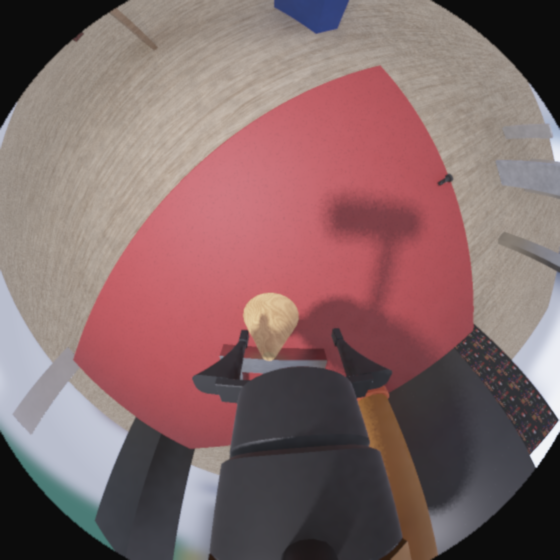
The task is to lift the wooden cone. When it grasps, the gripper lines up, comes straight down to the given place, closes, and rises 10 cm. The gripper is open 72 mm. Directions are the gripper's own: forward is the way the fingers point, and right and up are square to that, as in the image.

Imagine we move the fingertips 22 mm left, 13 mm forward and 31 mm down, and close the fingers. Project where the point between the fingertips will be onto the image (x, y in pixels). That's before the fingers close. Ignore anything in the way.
[267, 349]

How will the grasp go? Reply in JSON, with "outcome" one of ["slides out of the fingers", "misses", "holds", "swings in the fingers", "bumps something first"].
{"outcome": "holds"}

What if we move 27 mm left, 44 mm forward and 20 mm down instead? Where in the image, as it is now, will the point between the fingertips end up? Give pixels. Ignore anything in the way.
[264, 323]

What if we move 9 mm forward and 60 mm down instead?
[288, 371]
